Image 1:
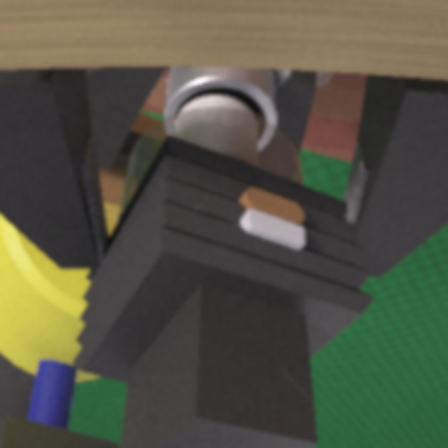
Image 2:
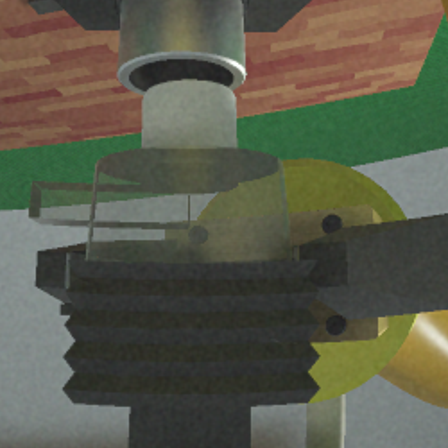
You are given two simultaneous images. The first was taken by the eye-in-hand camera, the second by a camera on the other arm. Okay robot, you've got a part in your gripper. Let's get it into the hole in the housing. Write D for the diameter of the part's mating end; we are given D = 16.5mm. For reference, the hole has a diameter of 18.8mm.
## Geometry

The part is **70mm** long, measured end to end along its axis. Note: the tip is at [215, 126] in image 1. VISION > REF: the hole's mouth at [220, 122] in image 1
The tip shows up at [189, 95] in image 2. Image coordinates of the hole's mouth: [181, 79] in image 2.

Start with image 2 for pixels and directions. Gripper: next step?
Move the part 1.4 mm left and 0.8 mm toward the camera. Then slide it straight in.
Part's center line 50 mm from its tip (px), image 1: [211, 343]
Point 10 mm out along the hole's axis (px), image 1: [220, 156]
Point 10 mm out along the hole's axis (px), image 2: [181, 133]
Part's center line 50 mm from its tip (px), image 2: [187, 385]
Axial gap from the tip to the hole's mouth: 2.8 mm
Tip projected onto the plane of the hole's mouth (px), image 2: [189, 81]
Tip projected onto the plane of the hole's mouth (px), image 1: [216, 117]
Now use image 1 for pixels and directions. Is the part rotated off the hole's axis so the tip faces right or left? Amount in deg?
0°
